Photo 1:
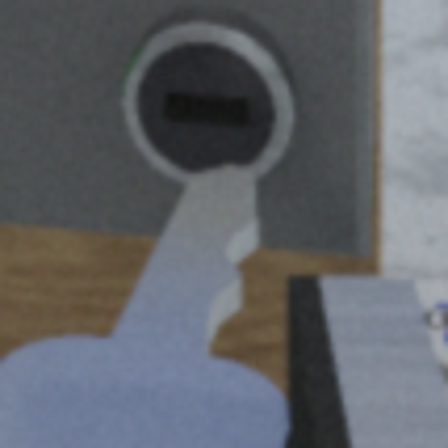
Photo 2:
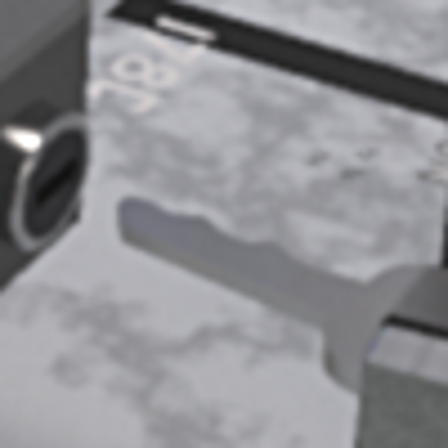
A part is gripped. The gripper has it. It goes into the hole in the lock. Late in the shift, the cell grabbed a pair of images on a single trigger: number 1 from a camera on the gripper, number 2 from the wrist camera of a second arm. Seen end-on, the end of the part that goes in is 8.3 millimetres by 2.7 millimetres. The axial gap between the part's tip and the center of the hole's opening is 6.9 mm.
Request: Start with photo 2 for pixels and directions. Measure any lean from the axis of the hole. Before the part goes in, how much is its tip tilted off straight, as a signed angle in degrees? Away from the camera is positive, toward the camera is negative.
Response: +6°
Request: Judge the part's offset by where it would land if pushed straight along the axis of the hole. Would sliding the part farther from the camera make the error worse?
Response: Yes
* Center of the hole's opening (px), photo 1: (205, 109)
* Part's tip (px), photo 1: (241, 180)
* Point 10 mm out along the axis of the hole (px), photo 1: (192, 158)
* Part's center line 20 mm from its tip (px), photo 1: (195, 286)
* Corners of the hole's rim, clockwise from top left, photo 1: (162, 91), (248, 97), (248, 127), (163, 120)
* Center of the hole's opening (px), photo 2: (55, 183)
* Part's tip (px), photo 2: (122, 208)
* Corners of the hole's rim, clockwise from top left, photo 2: (35, 190), (75, 155), (74, 176), (34, 211)
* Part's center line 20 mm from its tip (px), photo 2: (259, 268)
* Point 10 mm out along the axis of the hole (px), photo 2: (126, 212)
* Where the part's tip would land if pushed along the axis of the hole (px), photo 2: (73, 189)
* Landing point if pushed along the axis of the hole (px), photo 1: (248, 145)
